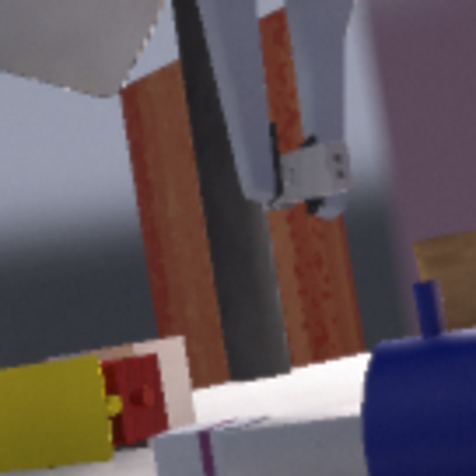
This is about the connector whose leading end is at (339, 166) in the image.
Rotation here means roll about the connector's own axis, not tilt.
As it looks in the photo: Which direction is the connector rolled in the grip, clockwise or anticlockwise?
Anticlockwise

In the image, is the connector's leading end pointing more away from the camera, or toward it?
Toward
